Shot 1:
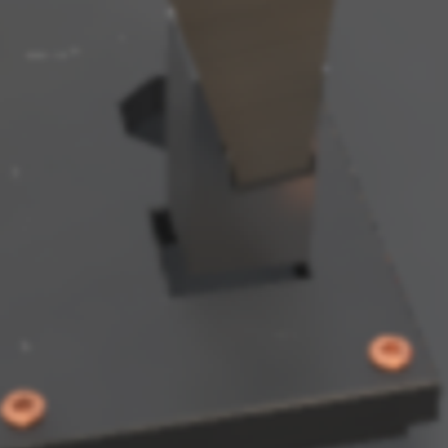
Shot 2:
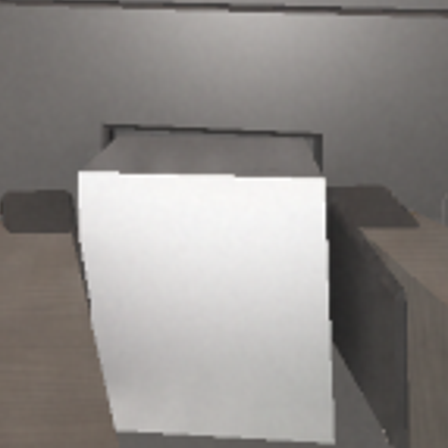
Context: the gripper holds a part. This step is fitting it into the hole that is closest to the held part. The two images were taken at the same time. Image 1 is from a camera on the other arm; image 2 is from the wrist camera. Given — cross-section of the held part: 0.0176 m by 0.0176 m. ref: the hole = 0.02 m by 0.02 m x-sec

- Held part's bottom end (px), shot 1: [235, 229]
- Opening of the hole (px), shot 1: [227, 241]
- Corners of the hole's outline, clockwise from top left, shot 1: [149, 208], [279, 191], [309, 275], [171, 295]
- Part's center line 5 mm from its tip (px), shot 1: [237, 202]
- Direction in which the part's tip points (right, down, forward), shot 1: [-0.04, 0.78, 0.62]
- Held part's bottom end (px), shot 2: [213, 233]
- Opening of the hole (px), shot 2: [210, 241]
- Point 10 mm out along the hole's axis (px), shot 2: [207, 265]
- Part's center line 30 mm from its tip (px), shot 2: [203, 295]
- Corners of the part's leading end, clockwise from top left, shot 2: [118, 135], [305, 139], [312, 336], [120, 327]
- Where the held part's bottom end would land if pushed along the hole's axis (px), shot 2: [213, 228]
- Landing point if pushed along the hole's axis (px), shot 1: [235, 241]
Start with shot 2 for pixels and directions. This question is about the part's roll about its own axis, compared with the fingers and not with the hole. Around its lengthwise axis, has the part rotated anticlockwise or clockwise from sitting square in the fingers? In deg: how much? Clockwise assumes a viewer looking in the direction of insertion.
Clockwise, 1°
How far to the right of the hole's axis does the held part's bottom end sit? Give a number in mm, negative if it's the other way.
0.3
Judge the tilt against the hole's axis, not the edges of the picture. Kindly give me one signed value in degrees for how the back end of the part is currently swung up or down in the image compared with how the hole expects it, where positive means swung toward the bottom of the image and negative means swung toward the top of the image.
-3°
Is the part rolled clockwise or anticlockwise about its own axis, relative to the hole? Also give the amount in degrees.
Anticlockwise, 1°
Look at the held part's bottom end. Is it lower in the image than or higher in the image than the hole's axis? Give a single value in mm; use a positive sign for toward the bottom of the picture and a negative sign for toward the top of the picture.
-1.2
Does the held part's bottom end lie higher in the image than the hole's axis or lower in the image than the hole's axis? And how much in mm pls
Higher, 1.2 mm
